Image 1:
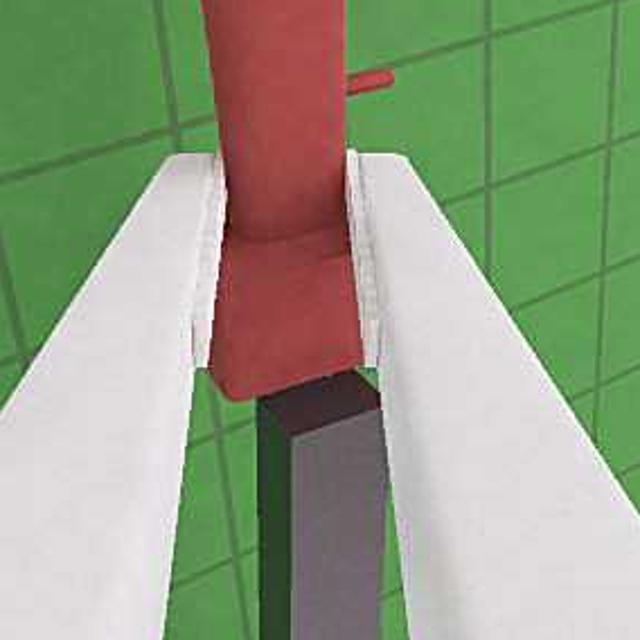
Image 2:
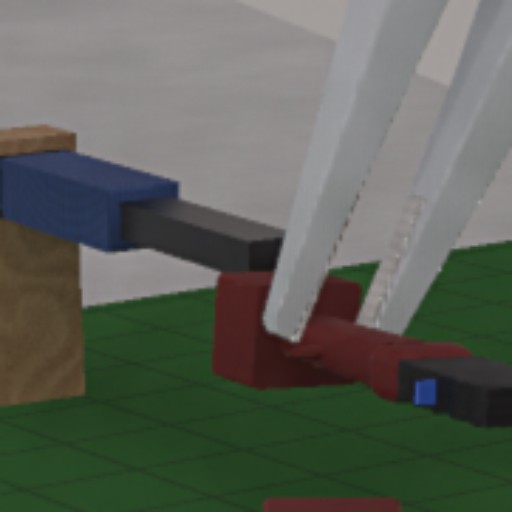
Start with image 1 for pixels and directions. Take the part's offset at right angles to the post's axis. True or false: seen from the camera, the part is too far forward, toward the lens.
False
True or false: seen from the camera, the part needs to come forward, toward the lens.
True
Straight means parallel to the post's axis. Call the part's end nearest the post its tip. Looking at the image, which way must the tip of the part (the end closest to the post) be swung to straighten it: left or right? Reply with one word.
left
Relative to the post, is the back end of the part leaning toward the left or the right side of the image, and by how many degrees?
Toward the left side, 3 degrees
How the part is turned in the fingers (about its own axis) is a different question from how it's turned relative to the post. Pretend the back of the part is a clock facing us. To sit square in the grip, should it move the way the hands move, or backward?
It should move the way the hands move, 23°.
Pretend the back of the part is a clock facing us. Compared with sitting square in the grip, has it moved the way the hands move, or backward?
It has moved backward, 23°.
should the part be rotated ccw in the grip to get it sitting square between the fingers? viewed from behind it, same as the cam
no
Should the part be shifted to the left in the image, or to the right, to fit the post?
It should be shifted to the right.
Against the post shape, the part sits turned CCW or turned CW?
CW
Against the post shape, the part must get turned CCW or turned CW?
CCW
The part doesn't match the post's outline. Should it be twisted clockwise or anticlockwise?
anticlockwise
